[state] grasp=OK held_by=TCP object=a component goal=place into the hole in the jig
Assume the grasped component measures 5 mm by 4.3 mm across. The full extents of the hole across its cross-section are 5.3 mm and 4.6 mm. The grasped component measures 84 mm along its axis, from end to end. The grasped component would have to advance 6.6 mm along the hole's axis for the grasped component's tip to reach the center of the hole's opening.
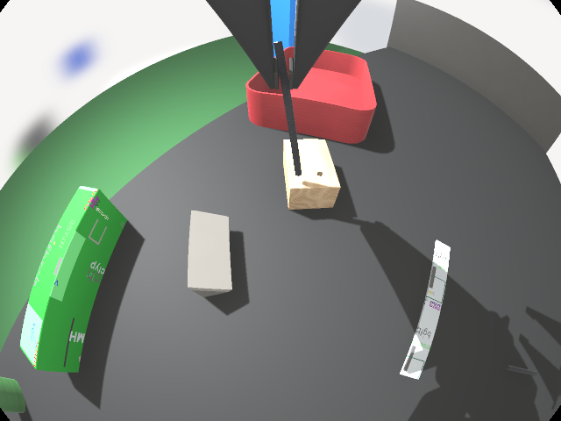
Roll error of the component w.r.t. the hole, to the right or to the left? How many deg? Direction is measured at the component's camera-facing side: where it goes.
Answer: Can't tell exactly from this view: probably between 40° left and 7° right. A closer look or another angle would help.

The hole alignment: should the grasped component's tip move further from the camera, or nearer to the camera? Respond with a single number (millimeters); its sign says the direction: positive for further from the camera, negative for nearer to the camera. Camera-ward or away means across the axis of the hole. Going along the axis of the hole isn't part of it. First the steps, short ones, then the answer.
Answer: Bottom at [298, 174], hole at [320, 173]
Gap along the axis ≈ 6.6 mm
Pushed straight in, it lands at [297, 180]
Its miss has a component of 11.0 px nearer to the camera
Scale that way ≈ 1.03 px/mm
Offset = 11.0 / 1.03 = 10.7 mm
Answer: 10.7

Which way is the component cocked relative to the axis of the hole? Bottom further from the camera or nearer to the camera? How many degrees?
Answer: Nearer, 10°

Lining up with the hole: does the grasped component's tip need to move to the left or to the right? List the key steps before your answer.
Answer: Bottom at [298, 174], hole at [320, 173]
Gap along the axis ≈ 6.6 mm
Pushed straight in, it lands at [297, 180]
Its miss has a component of 20.8 px to the left
Scale that way ≈ 1.41 px/mm
Offset = 20.8 / 1.41 = 14.8 mm
Answer: Right

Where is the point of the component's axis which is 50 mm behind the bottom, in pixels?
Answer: [288, 102]

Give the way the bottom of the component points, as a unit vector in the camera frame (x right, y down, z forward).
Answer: [0.16, 0.70, 0.69]

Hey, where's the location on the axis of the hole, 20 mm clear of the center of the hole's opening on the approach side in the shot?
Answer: [324, 153]

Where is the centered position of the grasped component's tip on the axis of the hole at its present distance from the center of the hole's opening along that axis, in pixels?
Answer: [321, 167]
